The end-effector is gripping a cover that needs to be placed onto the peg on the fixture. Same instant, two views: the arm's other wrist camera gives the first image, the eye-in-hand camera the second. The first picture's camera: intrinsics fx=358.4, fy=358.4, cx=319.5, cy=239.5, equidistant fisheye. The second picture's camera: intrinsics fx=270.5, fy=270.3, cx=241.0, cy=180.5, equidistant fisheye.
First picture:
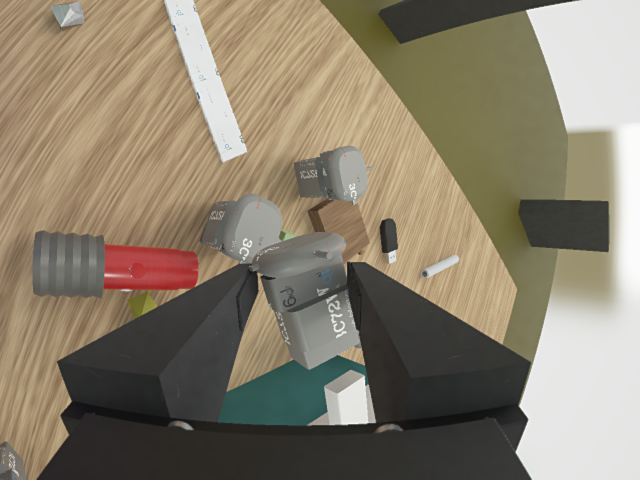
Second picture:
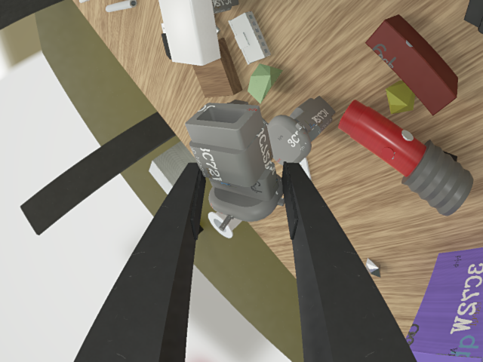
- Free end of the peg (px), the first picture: (344, 381)
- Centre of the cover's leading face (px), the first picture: (325, 350)
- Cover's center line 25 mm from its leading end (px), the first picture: (311, 301)
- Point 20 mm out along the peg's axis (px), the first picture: (340, 347)
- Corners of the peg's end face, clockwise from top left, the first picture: (323, 386), (350, 369), (365, 375), (337, 393)
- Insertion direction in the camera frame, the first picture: [0.12, 0.97, 0.19]
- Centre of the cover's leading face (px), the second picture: (220, 114)
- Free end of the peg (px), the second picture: (195, 59)
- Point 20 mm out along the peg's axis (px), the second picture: (204, 101)
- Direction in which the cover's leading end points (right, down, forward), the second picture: [-0.23, -0.71, -0.67]
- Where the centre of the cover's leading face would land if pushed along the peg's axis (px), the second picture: (211, 62)
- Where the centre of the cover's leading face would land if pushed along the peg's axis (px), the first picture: (330, 391)
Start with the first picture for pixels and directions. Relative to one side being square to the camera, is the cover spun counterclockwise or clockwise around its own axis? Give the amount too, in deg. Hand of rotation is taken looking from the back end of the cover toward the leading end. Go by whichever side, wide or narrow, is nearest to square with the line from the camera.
25° counterclockwise
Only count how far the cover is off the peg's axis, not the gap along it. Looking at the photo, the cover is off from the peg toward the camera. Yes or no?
Yes
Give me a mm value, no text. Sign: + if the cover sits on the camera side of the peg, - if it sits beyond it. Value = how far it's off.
7
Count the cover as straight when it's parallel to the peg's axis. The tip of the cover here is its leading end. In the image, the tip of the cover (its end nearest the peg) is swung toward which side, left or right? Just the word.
right
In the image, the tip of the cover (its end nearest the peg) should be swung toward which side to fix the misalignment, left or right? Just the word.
left
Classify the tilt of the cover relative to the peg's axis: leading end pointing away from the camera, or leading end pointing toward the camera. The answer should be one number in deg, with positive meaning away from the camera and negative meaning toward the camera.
0
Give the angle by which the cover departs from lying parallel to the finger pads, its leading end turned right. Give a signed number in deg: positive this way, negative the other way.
13
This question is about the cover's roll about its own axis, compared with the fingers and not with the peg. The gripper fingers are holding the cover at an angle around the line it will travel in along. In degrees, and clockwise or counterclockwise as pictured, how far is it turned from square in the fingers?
30 degrees, counterclockwise
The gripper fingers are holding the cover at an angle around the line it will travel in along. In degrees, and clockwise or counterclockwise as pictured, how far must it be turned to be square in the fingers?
30 degrees, clockwise
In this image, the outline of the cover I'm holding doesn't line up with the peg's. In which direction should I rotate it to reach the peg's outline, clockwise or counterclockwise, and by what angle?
Counterclockwise, 11°.
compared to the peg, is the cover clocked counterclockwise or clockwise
clockwise
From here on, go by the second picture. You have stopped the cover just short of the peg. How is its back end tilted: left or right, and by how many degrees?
Right, 7°
